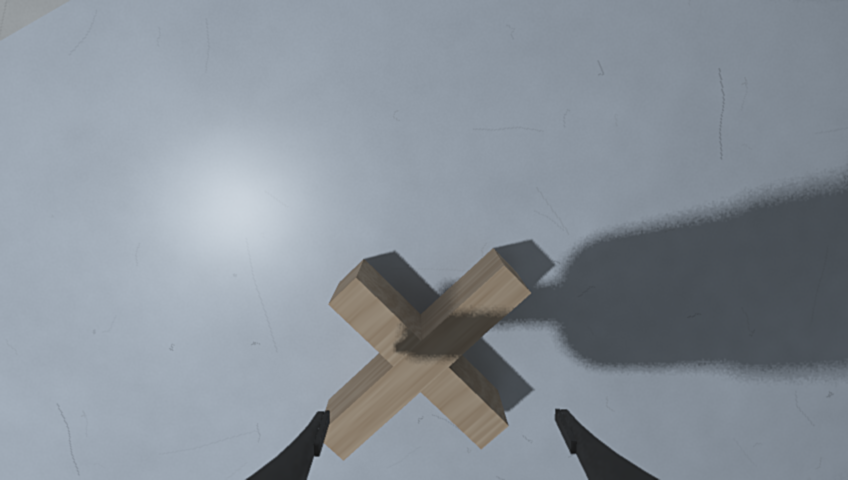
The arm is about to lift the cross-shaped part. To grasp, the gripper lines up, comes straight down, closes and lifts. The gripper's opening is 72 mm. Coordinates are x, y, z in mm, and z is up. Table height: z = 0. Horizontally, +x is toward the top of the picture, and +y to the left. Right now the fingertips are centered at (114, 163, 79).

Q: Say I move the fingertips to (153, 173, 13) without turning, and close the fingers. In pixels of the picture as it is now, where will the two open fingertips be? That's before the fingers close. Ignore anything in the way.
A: (330, 251) and (498, 250)

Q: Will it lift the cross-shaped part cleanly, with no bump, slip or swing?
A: No.
